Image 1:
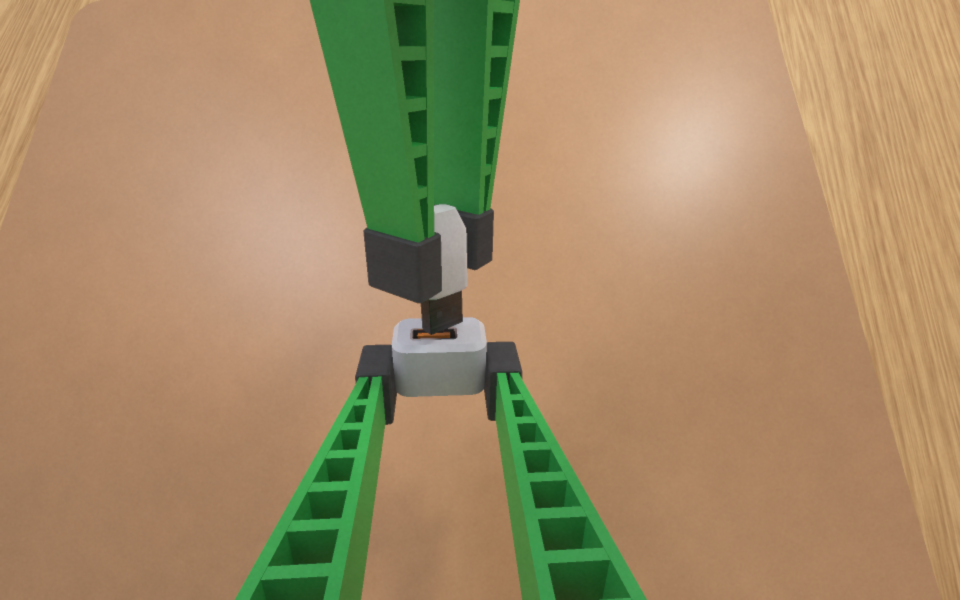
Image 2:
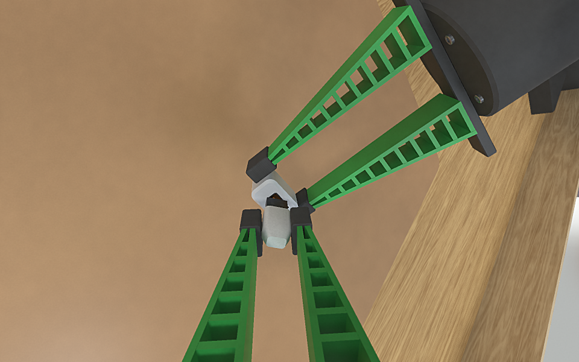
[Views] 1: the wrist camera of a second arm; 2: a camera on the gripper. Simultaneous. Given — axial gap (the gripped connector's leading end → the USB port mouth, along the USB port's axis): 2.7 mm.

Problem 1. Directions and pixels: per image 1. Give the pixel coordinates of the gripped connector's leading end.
[442, 326]
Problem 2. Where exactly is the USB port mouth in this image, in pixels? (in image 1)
[433, 333]
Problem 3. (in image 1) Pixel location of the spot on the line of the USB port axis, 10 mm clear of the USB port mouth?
[432, 304]
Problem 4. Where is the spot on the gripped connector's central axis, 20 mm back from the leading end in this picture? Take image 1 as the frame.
[439, 263]
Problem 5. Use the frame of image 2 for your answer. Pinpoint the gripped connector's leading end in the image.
[276, 201]
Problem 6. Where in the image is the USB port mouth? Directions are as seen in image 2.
[279, 203]
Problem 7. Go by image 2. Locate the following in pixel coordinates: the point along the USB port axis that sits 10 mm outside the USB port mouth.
[280, 211]
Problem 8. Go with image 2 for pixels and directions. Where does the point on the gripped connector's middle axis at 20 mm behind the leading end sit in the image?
[276, 223]
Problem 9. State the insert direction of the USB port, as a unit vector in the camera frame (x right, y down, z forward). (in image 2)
[-0.08, -0.42, 0.91]
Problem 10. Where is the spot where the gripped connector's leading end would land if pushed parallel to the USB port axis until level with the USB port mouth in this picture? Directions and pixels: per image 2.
[276, 199]
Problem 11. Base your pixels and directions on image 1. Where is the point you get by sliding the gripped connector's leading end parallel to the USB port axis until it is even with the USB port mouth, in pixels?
[443, 333]
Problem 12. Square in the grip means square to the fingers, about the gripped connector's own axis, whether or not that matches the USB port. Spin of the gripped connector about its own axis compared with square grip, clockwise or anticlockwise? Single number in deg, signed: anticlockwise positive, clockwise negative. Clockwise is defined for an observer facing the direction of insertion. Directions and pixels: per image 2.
-15
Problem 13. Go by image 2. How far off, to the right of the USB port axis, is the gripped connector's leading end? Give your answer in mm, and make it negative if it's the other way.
-1.5
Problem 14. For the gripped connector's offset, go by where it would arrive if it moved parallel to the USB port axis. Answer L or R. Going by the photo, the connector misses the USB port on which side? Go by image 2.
L
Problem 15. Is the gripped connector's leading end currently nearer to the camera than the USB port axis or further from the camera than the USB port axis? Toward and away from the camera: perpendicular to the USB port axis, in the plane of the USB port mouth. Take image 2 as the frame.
Nearer
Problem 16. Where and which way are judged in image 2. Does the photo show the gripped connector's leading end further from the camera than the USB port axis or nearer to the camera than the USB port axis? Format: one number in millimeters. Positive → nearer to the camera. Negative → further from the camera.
2.3
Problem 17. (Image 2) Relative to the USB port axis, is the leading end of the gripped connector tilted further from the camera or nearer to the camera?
Nearer
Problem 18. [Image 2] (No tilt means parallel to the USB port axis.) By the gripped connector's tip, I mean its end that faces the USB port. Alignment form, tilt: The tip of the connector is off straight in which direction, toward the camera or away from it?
The tip is off straight by 4° toward the camera.
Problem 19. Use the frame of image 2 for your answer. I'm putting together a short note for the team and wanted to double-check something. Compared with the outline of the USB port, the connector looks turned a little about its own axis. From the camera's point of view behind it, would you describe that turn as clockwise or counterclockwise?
Counterclockwise
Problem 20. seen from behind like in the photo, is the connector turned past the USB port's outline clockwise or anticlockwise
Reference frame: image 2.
anticlockwise
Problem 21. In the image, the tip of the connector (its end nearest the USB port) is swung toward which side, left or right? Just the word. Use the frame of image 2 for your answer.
right
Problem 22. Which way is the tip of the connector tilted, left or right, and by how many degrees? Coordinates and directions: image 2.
Right, 3 degrees
